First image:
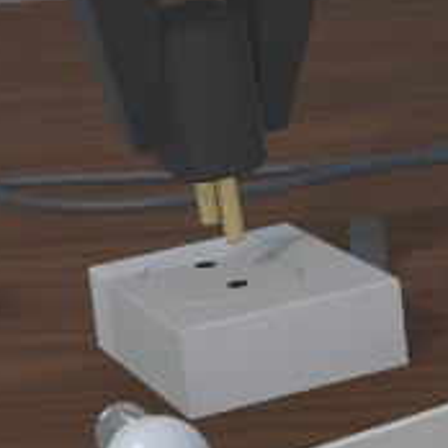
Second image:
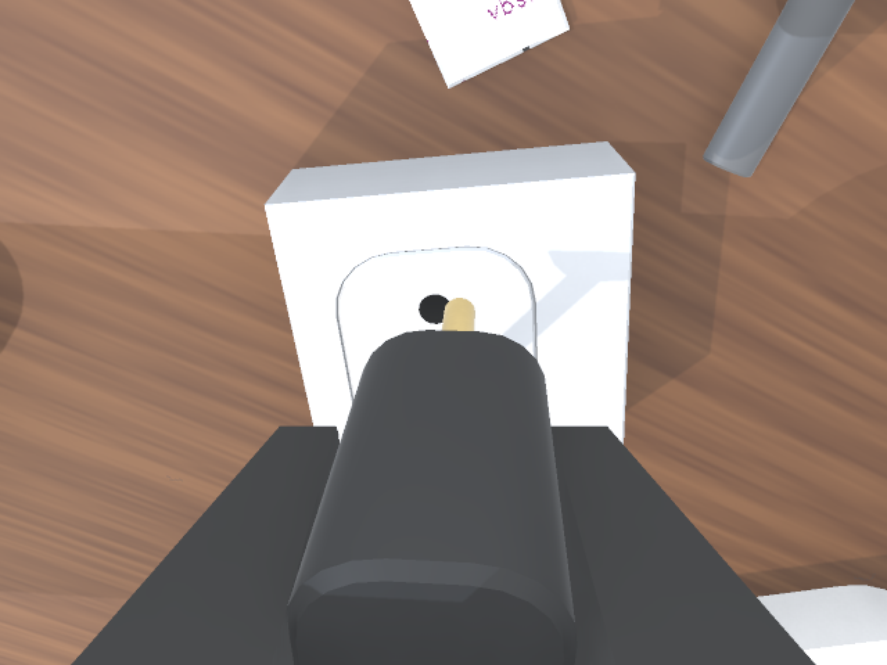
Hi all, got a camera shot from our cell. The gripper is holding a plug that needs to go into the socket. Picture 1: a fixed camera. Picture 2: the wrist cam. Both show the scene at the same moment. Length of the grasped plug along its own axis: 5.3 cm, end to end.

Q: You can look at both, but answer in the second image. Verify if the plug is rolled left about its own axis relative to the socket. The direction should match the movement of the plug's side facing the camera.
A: no
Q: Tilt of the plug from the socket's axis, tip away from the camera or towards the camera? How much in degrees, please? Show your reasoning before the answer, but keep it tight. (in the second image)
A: If it were straight, the plug would be seen about 31° from end-on
It's seen about 32° from end-on
Its tail end leans 32 - 31 = 1° away from the camera, so its tip points towards the camera
Answer: towards, 1°
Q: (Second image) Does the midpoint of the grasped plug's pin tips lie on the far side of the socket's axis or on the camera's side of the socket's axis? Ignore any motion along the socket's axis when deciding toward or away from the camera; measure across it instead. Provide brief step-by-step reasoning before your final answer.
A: The second image: tip at [459, 367], socket at [440, 361]
The first image: tip at [223, 232], socket at [221, 274]
Let g be the gap along the axis, d the offset away from the second image's camera, and s the offset to the right in the second image
s ≈ 2.9 mm
In the second image it looks 0.8 mm out along the axis: 0.51 g + 0.86 d - 0.02 s = 0.8
In the first image it looks 9.6 mm out along the axis: 0.95 g - 0.29 d + 0.08 s = 9.6
Solving: g = 8.6 mm, d = -4.1 mm
Answer: camera's side
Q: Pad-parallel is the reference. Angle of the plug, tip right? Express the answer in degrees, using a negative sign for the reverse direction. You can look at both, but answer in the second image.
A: 4
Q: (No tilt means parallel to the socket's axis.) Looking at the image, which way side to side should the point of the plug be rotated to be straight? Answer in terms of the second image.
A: Left
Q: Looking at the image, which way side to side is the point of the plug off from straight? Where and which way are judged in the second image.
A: Right
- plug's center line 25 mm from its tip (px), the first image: [205, 131]
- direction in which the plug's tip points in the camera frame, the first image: [0.17, 0.97, 0.19]
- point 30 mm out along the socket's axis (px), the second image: [437, 485]
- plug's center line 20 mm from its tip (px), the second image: [451, 451]
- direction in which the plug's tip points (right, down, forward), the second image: [0.07, -0.48, 0.88]
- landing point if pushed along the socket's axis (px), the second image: [458, 339]
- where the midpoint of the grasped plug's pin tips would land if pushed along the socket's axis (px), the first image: [227, 267]
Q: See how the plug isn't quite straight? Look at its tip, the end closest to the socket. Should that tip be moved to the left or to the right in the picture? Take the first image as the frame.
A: Left
